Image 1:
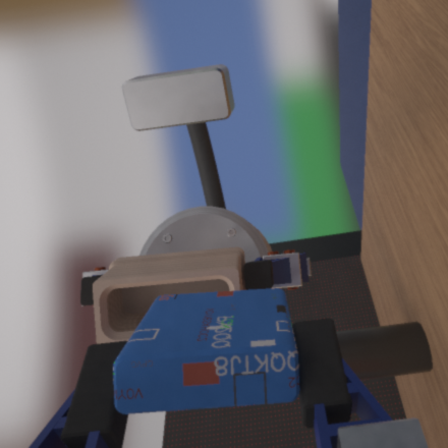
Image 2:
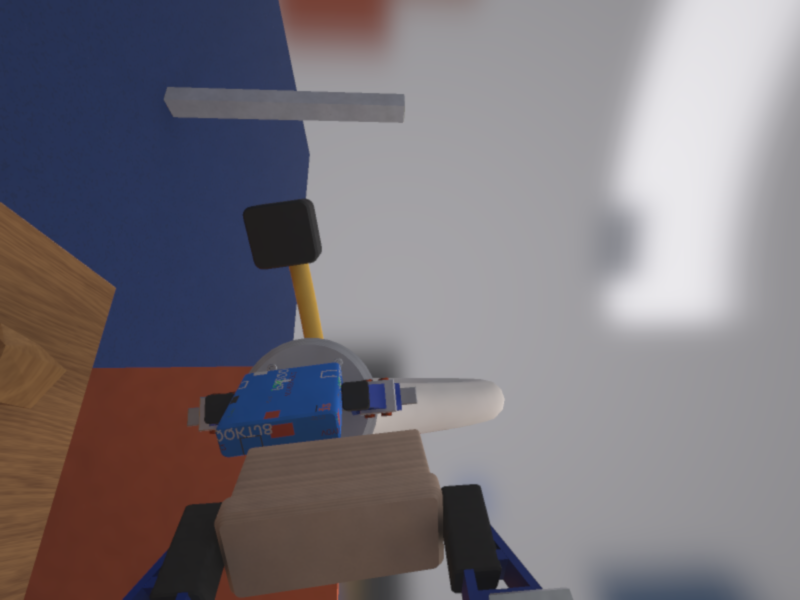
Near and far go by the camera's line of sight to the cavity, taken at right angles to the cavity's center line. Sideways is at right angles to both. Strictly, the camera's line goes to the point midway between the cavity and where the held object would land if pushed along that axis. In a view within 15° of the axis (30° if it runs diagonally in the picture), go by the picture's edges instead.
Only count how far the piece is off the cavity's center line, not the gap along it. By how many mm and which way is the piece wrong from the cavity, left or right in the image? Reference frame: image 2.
20.9 mm left
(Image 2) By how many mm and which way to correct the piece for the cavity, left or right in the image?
20.9 mm right
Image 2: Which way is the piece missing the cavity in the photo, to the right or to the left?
It's missing it to the left.
